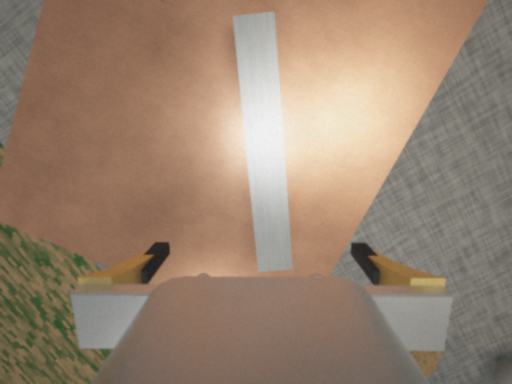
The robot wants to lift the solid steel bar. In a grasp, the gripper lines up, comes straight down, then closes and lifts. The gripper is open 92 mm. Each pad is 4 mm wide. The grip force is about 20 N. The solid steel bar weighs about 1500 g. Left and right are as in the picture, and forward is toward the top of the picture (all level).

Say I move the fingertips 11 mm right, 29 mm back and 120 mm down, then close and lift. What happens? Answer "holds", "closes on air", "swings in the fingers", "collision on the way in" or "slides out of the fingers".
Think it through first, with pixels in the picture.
Open fingertips: (223, 223) and (319, 223)
Their height above the table: 9 mm
Way in: clear.
The fingers overlap it by 18 mm from their tips.
Width at the pads: 32 mm
Once gripped, the pads press on it about 5° from head-on.
Weight: about 1500 g
Center of mass: (265, 153), 68 mm horizontally from the middle of where it's gripped
That's more twist than the pads can resist.
Answer: swings in the fingers
